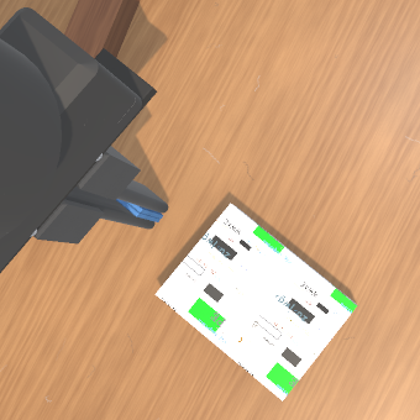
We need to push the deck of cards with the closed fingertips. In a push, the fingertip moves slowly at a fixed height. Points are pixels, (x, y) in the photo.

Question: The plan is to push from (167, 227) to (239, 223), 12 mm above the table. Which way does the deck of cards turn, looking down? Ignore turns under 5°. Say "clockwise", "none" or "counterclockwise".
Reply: clockwise
